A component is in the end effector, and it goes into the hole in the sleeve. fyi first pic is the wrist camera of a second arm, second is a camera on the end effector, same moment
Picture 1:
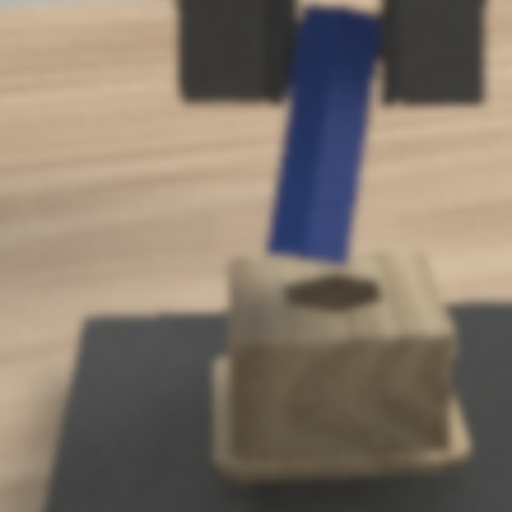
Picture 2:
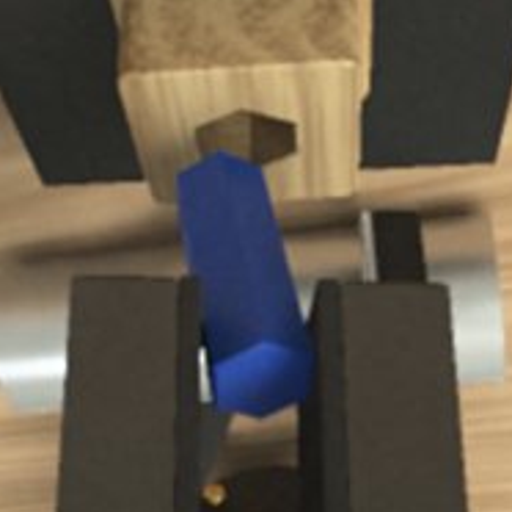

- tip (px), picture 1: (306, 260)
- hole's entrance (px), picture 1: (333, 291)
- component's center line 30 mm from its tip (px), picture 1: (344, 15)
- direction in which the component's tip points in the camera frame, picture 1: [-0.15, 0.98, -0.14]
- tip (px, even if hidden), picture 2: (218, 187)
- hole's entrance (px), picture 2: (246, 142)
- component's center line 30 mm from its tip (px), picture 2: (262, 382)
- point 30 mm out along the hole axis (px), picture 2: (247, 389)
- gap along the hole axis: 4.8 mm
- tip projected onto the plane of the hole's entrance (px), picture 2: (218, 152)
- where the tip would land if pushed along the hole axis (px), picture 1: (307, 298)
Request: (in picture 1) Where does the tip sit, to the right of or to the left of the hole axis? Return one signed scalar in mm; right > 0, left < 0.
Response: -3.2
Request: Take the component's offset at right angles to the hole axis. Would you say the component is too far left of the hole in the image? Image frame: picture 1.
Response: Yes
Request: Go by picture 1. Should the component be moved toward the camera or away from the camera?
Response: away from the camera
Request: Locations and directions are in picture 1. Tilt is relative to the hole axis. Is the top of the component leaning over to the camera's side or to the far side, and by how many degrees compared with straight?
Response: To the far side, 21 degrees.
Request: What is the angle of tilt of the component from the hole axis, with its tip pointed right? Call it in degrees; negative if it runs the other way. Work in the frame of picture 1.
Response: -9
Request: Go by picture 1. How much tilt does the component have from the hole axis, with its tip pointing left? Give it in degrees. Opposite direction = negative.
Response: 9
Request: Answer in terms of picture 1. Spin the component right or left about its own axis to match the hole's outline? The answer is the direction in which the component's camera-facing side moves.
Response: right
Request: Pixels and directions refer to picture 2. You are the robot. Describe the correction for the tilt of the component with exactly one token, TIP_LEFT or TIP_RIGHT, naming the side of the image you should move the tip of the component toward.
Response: TIP_RIGHT
